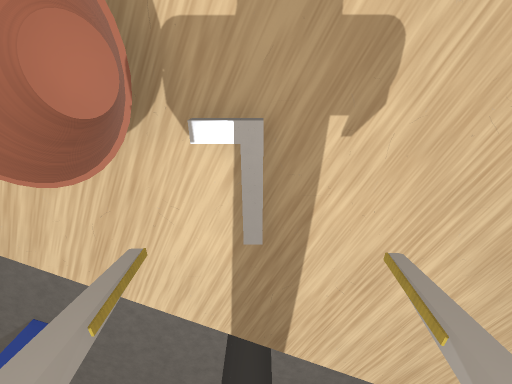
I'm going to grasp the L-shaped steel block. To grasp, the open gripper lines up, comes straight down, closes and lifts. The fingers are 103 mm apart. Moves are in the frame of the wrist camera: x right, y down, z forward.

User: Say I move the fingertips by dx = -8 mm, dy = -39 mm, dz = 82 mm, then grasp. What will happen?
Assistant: The fingers miss it, and close on air.

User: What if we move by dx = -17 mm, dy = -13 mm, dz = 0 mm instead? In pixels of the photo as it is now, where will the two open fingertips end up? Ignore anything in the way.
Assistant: (107, 222) and (343, 226)

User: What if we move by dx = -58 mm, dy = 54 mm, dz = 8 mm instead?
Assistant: (31, 362) and (249, 368)
